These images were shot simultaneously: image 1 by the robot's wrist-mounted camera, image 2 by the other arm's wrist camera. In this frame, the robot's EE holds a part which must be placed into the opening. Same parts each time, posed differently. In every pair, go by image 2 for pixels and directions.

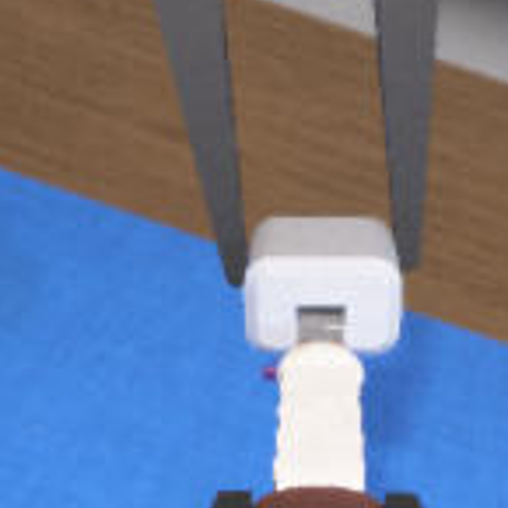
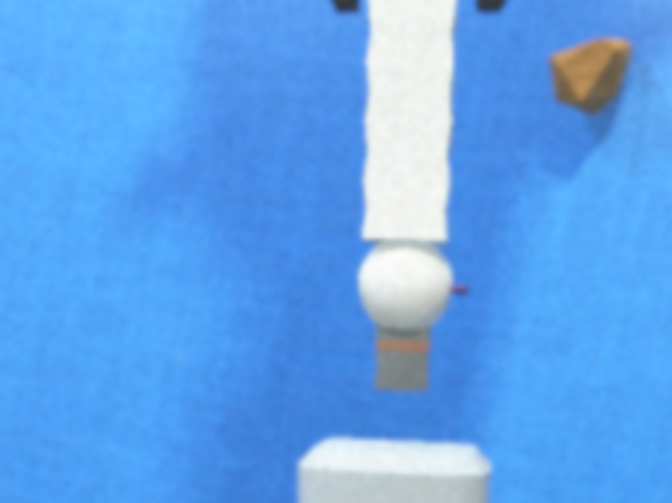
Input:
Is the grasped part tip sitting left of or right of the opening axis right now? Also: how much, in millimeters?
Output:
0.0 mm

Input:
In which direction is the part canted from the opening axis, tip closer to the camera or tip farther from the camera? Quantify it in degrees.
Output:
0°

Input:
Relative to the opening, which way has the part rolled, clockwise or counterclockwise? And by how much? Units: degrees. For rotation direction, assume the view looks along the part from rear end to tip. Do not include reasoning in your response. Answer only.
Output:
0°

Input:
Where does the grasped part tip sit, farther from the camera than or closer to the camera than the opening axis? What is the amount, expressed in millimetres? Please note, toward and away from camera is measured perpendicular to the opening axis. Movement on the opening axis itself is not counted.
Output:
0.0 mm
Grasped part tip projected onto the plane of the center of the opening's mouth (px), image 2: [400, 446]

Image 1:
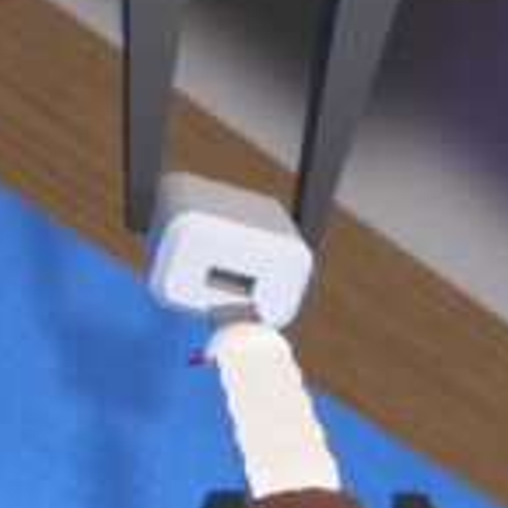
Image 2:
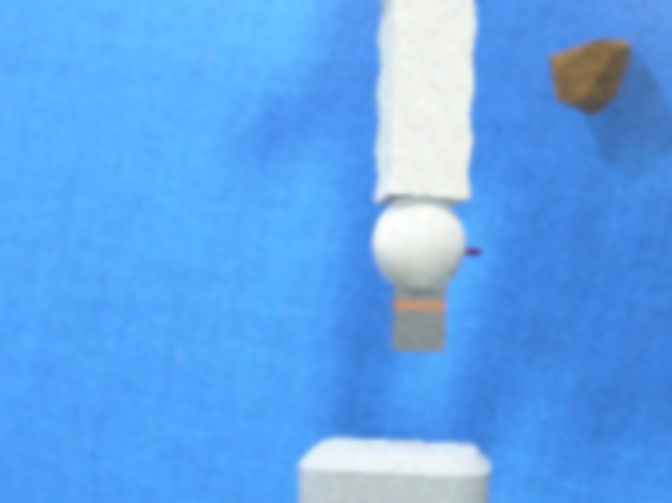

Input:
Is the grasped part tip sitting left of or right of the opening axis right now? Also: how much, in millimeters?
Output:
Right, 1.7 mm

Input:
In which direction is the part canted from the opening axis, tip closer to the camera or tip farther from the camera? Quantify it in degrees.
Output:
Closer, 3°

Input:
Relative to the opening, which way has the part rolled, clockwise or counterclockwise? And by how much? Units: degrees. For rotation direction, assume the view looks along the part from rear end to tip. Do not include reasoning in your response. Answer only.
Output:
Counterclockwise, 20°

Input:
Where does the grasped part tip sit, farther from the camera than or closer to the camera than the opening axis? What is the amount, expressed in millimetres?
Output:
Closer, 0.4 mm
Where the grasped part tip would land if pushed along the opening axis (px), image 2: [413, 447]

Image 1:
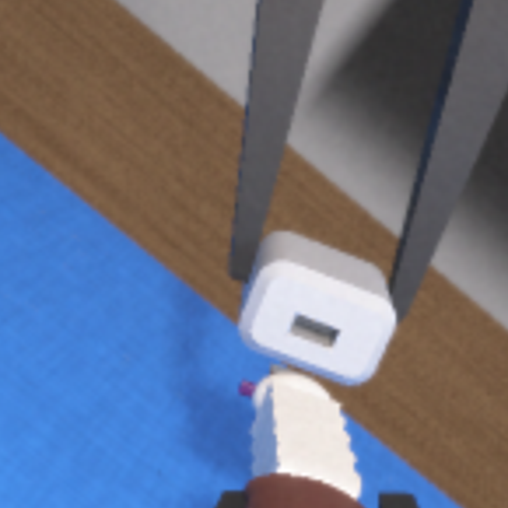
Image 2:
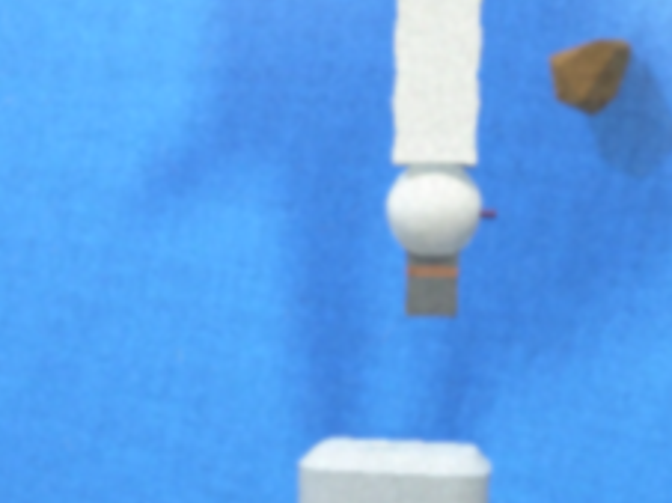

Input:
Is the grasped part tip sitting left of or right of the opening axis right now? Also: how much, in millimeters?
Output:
Right, 3.3 mm

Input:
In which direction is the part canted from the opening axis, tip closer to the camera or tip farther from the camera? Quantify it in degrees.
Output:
Farther, 5°

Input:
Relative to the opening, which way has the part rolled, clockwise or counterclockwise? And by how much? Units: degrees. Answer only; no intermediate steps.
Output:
Counterclockwise, 1°

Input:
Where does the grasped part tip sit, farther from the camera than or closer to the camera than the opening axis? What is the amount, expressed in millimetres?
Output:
Farther, 2.5 mm
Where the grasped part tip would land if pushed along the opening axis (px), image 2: [426, 445]
